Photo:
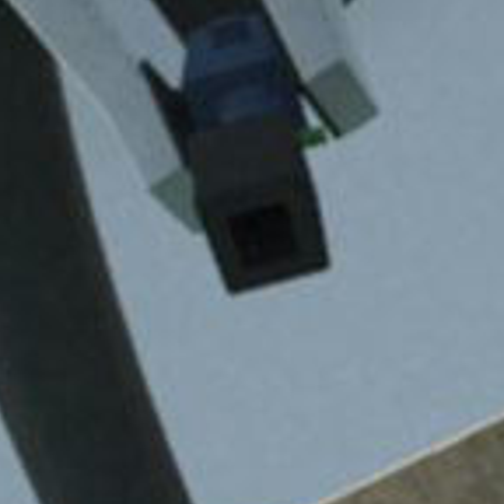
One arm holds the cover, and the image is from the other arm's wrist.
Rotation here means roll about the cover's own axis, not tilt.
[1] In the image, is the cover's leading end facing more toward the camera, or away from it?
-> toward

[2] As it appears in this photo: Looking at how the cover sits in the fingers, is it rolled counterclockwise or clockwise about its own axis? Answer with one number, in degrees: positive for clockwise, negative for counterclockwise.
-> +17.5
